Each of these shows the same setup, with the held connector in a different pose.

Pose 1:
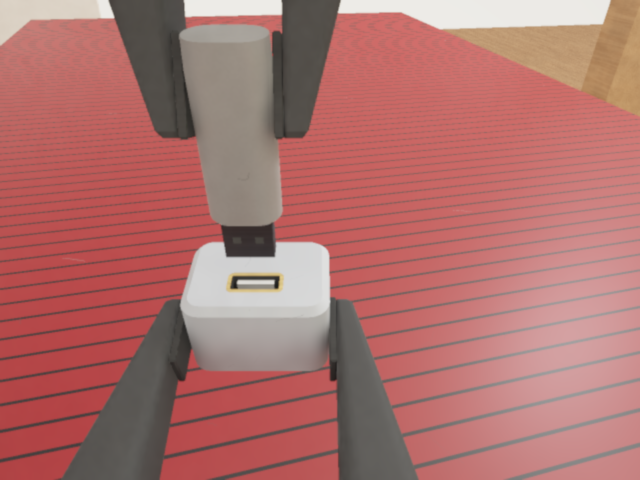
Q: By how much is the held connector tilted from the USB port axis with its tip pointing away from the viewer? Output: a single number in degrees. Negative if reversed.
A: 0

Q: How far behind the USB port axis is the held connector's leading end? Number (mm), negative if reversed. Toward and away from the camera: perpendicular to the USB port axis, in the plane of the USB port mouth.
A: 0.0

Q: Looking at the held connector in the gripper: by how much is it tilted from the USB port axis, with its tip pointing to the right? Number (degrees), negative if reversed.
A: 0

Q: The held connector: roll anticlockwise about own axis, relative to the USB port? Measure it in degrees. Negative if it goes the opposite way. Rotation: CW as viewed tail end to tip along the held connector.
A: 0

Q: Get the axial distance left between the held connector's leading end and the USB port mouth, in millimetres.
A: 10.6 mm

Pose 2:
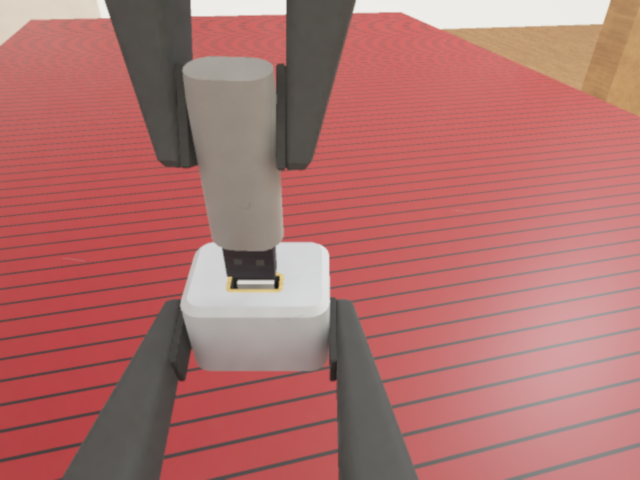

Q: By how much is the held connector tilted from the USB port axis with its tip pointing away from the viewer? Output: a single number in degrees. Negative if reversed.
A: +3

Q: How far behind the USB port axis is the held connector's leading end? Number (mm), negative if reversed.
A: -2.5

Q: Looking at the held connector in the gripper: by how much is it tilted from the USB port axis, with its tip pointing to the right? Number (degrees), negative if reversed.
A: 0

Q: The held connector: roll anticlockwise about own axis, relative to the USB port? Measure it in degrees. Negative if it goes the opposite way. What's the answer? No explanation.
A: -2

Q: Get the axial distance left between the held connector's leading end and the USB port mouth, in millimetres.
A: 6.3 mm

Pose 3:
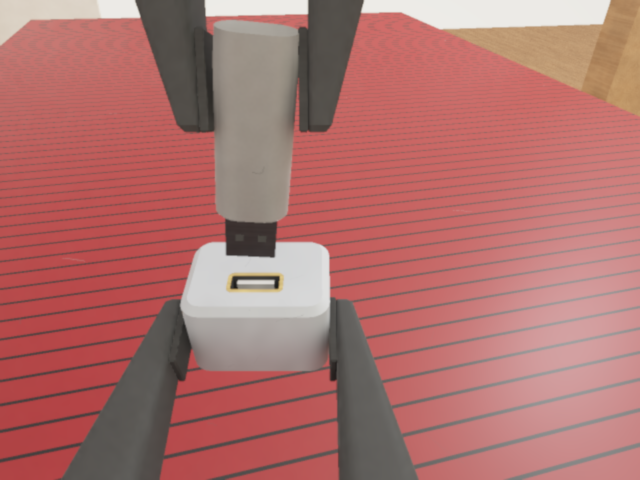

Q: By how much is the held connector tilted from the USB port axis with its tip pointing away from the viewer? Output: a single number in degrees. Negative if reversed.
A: -4

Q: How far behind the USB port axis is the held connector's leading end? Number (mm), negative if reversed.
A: +0.1

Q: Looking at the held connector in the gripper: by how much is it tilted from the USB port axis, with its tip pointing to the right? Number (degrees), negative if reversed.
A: -7

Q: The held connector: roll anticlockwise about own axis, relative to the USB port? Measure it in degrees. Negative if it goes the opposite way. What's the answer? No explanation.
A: +3

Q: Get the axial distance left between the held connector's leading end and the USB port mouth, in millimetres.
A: 10.6 mm

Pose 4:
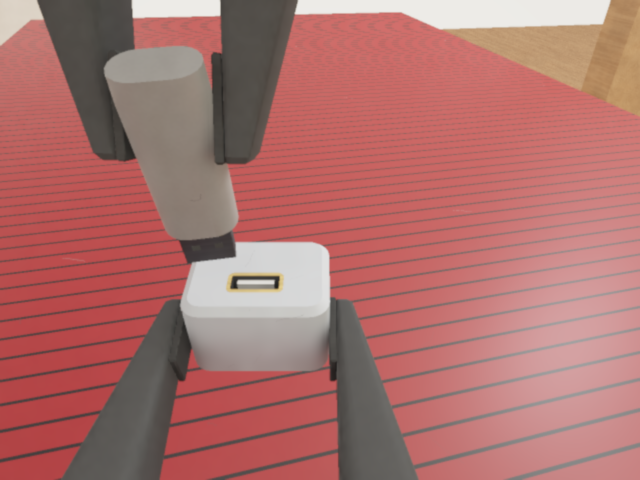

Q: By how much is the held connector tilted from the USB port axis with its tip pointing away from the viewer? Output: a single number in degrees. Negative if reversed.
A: +11

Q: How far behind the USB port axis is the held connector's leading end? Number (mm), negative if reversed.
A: +2.4

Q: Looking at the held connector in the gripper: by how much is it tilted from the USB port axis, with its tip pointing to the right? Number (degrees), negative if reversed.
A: +3

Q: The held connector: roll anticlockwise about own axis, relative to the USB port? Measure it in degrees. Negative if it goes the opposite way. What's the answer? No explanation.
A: +8

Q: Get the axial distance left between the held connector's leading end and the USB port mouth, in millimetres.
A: 10.0 mm

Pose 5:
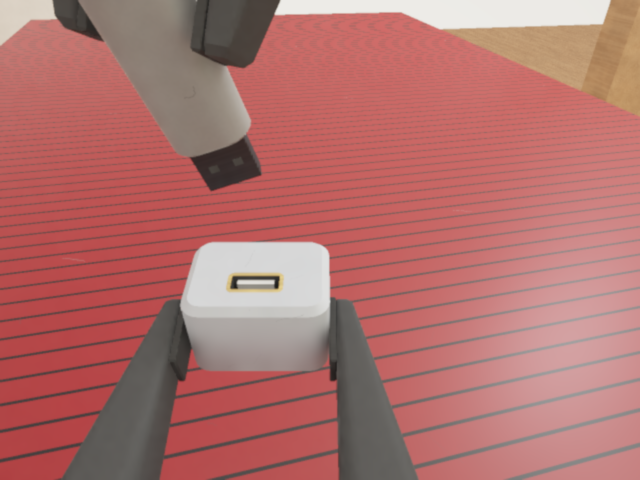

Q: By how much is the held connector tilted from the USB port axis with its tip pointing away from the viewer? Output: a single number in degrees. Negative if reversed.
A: +8

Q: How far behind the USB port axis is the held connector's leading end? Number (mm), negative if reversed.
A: +1.6

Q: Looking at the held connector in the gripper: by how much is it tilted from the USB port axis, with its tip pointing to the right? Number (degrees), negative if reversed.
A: +16

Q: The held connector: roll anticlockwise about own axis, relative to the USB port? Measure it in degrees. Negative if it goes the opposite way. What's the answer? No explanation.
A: +9

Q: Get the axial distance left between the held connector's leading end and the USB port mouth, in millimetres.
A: 31.5 mm

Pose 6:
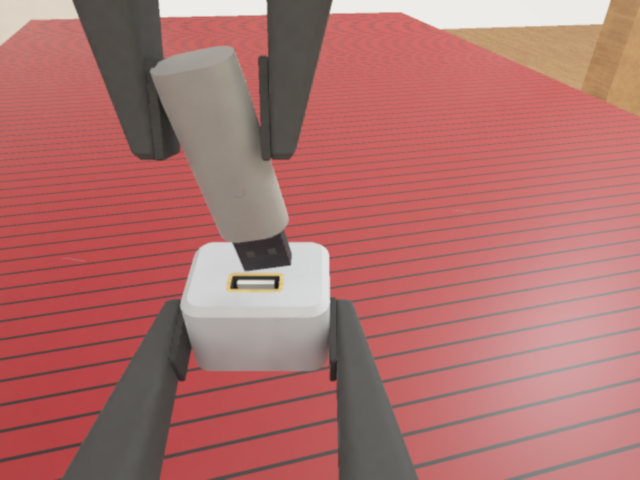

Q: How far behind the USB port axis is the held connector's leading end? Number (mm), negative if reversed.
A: -1.2

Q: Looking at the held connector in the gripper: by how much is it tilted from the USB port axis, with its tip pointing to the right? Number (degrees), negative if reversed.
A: +11

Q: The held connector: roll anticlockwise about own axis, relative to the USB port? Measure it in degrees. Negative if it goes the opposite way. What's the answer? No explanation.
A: -1

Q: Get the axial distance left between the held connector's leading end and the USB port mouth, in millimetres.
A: 7.4 mm

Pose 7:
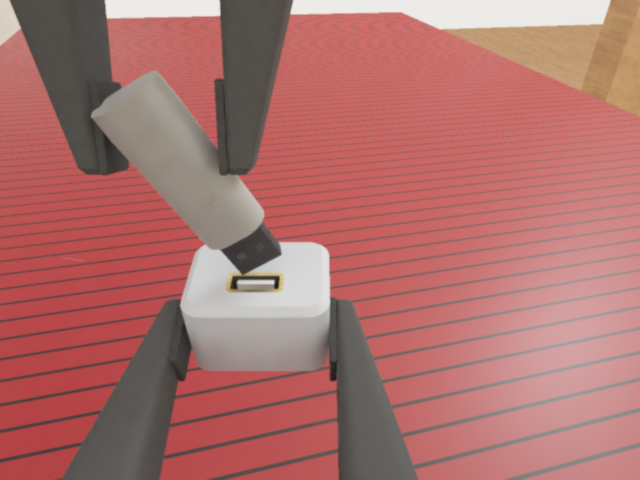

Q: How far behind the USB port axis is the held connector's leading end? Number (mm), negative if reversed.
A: +3.7

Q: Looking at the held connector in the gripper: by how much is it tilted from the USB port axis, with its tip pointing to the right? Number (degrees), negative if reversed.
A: +26

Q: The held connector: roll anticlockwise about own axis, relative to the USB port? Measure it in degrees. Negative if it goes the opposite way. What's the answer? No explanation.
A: +11

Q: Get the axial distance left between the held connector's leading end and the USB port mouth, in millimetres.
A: 4.1 mm

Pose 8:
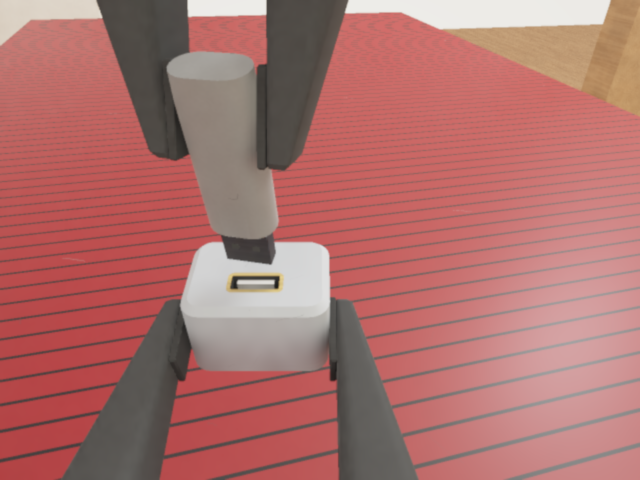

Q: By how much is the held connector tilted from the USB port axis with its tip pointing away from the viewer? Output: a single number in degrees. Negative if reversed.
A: +6

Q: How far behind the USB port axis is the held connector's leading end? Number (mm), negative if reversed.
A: +3.2

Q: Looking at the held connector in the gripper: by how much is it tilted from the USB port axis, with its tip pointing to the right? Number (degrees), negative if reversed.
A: +4

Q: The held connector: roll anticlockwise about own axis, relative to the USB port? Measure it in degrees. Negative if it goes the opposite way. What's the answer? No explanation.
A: -12

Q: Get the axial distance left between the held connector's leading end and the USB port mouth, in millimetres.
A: 6.4 mm
